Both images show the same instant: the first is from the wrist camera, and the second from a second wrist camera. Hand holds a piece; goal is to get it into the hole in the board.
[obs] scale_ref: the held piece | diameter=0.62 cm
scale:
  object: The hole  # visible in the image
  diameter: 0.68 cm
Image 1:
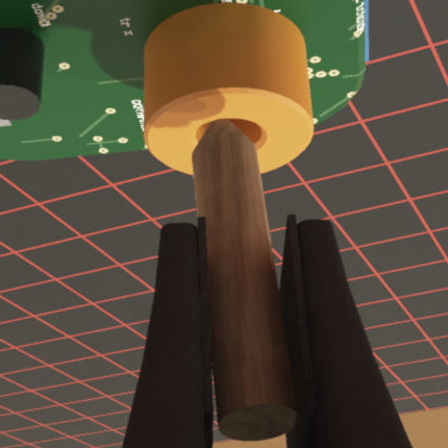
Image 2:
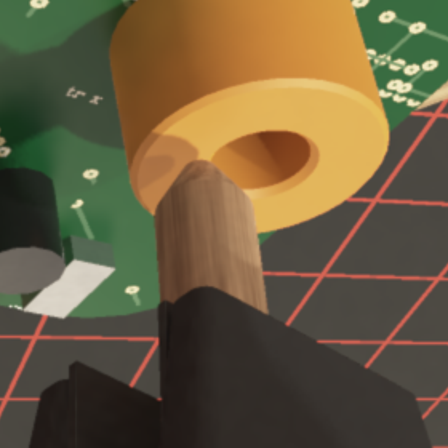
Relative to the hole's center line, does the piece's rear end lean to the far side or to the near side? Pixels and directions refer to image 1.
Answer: near side
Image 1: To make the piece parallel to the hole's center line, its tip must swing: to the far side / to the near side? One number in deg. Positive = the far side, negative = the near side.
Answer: -10.0
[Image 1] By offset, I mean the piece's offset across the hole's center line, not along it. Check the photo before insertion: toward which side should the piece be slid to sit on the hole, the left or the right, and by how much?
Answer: The right, 0.8 mm
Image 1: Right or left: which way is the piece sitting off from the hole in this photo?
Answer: left
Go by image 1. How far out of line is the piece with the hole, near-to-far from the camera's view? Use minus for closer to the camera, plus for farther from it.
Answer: -5.2 mm
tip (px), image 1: [220, 126]
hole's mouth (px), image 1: [228, 138]
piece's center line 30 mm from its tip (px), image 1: [258, 419]
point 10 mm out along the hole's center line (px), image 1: [233, 227]
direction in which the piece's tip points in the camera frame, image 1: [-0.09, -0.73, 0.67]
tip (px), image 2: [199, 171]
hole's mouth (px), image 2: [261, 165]
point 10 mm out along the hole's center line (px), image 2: [292, 297]
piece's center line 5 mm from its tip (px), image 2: [205, 231]
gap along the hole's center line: 1.7 mm
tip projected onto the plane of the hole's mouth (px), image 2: [195, 150]
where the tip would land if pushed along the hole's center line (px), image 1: [219, 111]
